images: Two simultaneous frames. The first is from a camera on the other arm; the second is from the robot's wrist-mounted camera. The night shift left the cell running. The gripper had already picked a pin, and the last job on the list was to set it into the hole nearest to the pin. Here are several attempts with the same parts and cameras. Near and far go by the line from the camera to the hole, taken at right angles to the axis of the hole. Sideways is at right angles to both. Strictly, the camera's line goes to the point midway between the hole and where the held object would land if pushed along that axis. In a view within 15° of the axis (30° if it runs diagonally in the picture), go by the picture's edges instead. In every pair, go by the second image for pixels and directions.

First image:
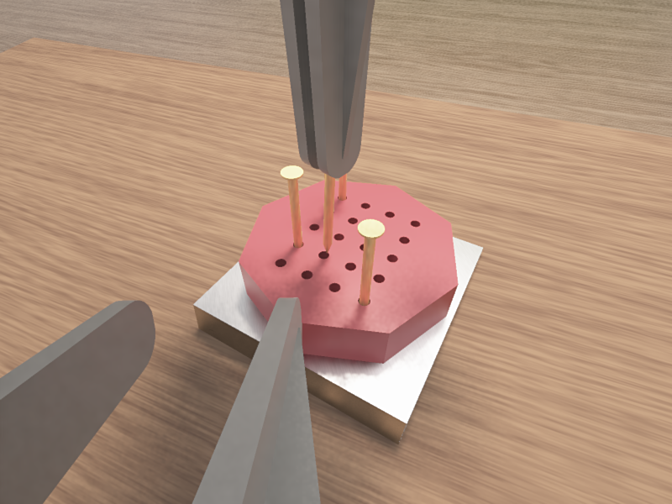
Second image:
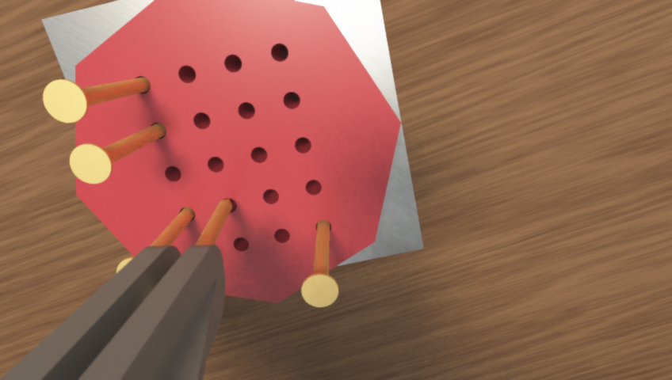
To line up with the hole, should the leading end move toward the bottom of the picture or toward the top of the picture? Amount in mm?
Down, 2.3 mm
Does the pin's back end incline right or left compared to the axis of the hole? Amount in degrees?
Right, 3 degrees
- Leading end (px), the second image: [228, 199]
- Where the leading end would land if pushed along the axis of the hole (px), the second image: [228, 199]
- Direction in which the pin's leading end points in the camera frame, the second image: [-0.05, -0.31, 0.95]

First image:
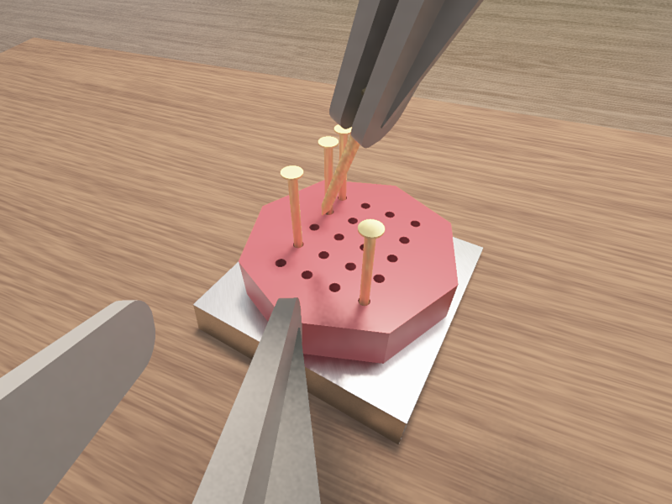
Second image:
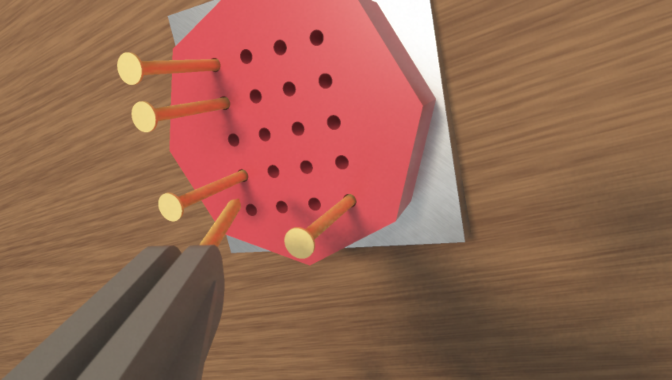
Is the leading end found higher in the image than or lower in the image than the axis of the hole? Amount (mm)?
Lower, 3.6 mm
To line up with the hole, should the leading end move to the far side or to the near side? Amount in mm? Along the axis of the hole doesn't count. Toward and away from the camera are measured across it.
Far side, 1.0 mm
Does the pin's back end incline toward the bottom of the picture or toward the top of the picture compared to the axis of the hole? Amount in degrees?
Down, 11 degrees
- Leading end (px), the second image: [238, 199]
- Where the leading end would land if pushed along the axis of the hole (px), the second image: [279, 178]
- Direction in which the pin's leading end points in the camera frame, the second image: [0.01, -0.31, 0.95]

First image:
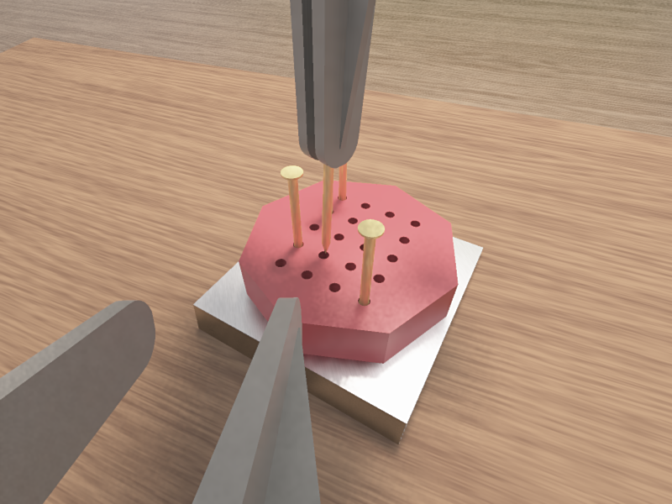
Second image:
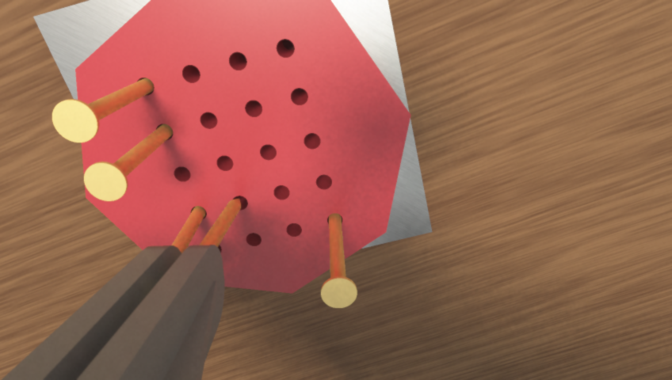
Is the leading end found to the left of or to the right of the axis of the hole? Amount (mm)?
Left, 0.9 mm
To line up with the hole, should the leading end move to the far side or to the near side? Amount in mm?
Far side, 1.3 mm
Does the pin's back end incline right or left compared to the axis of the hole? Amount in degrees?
Left, 4 degrees
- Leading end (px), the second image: [238, 199]
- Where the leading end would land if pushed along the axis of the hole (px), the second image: [238, 198]
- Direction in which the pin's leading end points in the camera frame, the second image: [0.01, -0.31, 0.95]

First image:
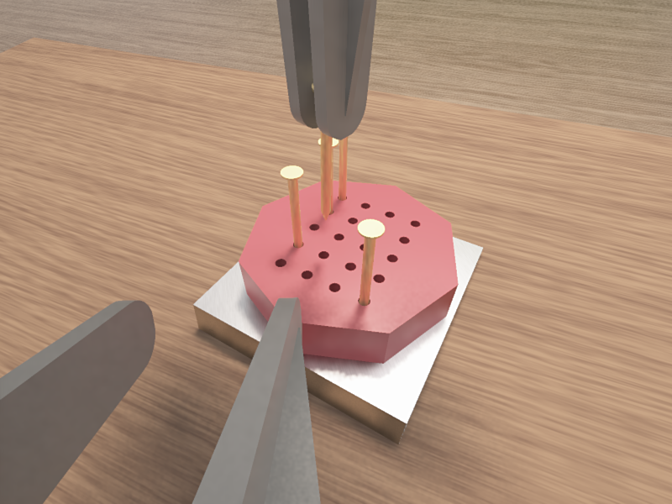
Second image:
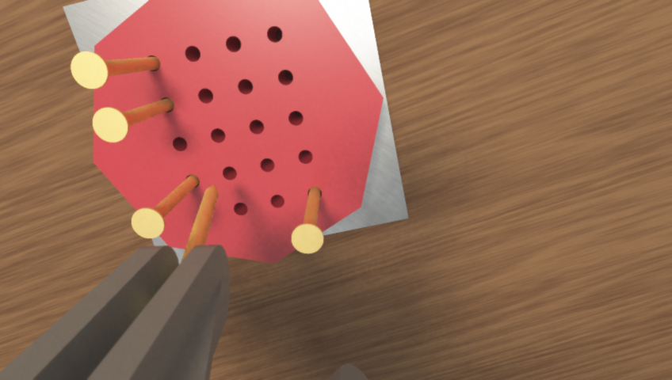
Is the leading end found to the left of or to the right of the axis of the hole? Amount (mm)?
Left, 0.1 mm
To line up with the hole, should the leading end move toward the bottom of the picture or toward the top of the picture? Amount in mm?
Down, 1.9 mm
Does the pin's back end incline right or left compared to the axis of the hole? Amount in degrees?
Right, 7 degrees
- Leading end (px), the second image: [214, 185]
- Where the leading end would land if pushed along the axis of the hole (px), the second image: [229, 168]
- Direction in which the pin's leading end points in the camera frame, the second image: [-0.12, -0.41, 0.90]

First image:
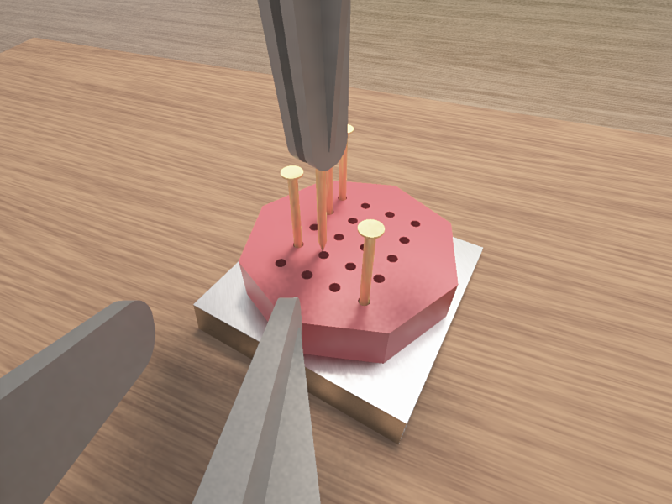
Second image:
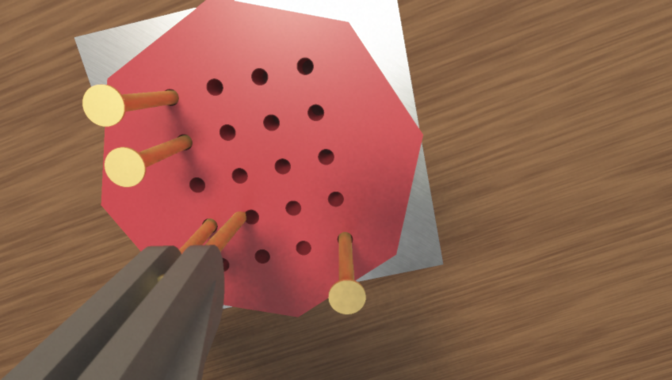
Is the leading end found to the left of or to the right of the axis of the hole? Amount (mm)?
Left, 2.4 mm
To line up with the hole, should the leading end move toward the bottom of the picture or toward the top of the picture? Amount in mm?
Down, 1.7 mm
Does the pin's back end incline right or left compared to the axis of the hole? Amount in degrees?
Left, 2 degrees
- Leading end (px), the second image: [244, 212]
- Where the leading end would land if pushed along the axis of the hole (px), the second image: [244, 212]
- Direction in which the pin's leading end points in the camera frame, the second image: [0.03, -0.22, 0.98]

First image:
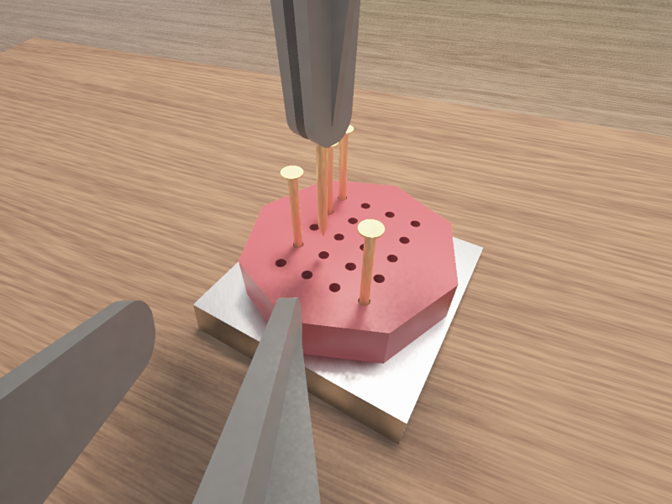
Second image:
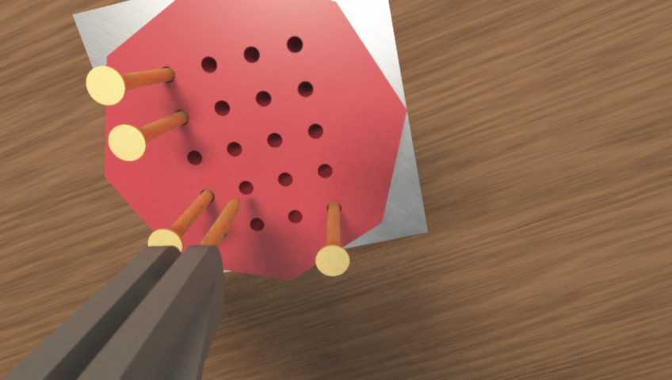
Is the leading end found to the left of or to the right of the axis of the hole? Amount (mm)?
0.0 mm
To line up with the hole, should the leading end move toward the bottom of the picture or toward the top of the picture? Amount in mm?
0.0 mm
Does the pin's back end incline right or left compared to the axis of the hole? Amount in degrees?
0 degrees
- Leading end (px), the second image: [238, 199]
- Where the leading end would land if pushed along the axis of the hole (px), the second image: [246, 187]
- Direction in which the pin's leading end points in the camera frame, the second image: [0.01, -0.31, 0.95]
